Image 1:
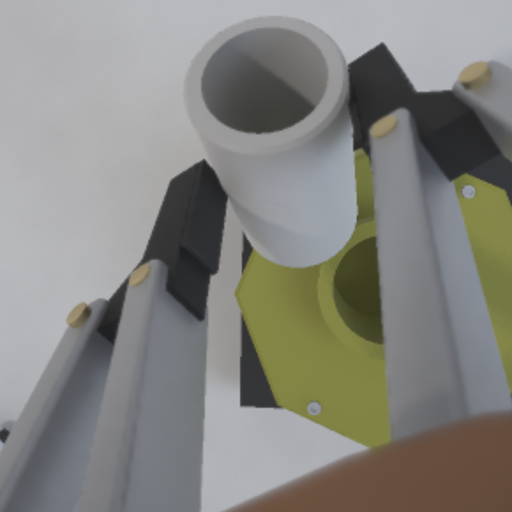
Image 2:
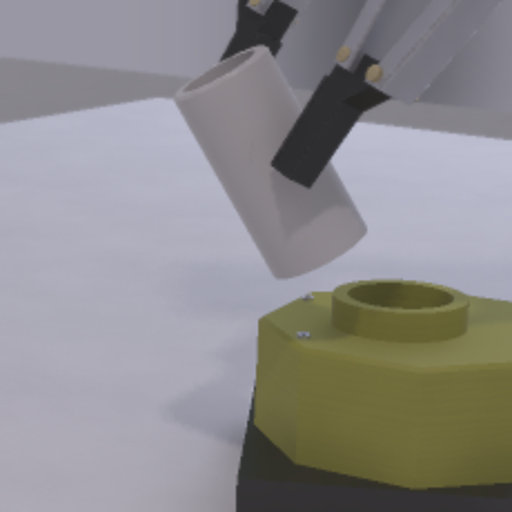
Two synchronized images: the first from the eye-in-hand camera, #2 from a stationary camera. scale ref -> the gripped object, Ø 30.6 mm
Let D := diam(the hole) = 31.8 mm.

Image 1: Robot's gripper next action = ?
Tilt the gripped object's back end 4 degrees right and 30 degrees down in the image, pivoting on its tip. Move the gripped object 25 mm right and 25 mm down in the image. Then push it straight in.
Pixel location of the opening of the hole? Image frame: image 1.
(387, 289)
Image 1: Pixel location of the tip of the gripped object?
(299, 211)
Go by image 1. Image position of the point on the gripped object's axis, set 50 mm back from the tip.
(272, 111)
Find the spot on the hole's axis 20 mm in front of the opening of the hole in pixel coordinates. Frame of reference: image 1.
(394, 309)
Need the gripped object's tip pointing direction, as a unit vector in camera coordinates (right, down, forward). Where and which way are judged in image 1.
[0.12, 0.51, 0.85]
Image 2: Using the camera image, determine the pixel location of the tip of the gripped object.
(319, 251)
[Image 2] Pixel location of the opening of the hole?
(400, 295)
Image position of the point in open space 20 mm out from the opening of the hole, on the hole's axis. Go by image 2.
(404, 232)
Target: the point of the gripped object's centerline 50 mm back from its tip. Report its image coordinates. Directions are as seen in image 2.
(238, 105)
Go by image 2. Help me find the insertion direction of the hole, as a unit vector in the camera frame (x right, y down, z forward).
[0.01, 0.97, 0.25]
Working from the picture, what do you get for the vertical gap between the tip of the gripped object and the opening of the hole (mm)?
19 mm
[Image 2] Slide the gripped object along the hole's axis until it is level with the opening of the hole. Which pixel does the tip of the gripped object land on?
(316, 312)
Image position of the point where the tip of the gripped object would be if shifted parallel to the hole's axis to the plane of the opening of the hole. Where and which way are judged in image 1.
(301, 203)
